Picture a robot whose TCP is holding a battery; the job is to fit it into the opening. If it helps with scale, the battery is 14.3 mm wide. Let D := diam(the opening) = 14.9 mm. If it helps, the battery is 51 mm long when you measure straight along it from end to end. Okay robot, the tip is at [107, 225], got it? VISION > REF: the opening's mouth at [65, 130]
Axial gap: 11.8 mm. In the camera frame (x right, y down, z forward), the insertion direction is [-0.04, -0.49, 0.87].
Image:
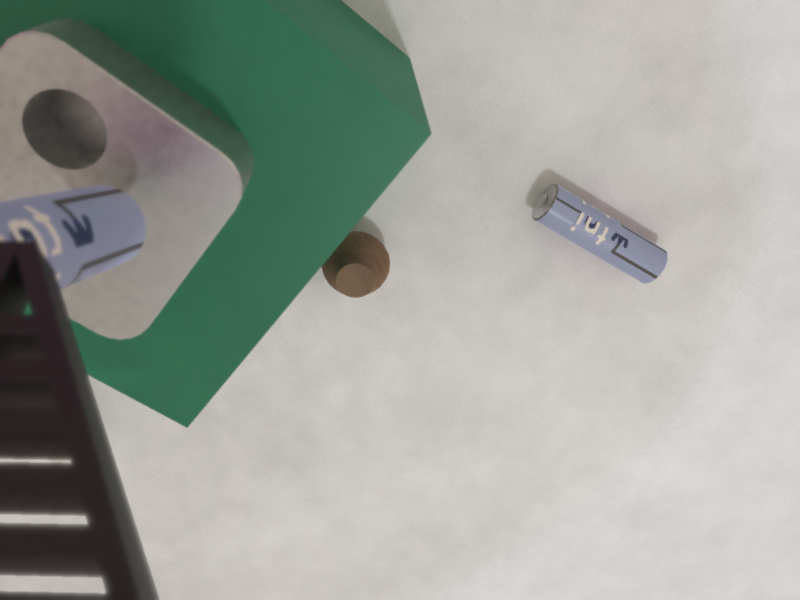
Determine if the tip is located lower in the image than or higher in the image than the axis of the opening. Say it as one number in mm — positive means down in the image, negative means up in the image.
13.9
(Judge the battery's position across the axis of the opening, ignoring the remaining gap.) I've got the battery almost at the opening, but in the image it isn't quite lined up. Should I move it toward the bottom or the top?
top
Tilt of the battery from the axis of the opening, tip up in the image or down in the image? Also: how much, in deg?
Down, 15 degrees
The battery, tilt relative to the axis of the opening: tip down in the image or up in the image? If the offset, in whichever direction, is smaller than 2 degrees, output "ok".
Down
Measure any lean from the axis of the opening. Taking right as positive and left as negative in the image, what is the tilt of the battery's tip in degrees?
7°
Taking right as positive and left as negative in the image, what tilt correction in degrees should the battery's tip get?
-7°
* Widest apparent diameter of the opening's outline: 92 px
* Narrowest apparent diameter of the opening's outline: 73 px
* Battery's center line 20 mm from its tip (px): [43, 243]
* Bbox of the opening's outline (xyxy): [22, 88, 107, 169]
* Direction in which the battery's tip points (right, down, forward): [0.08, -0.24, 0.97]
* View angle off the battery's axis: 28 degrees
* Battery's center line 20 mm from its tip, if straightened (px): [65, 277]
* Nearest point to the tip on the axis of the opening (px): [38, 149]
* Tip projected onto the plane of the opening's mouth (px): [127, 201]
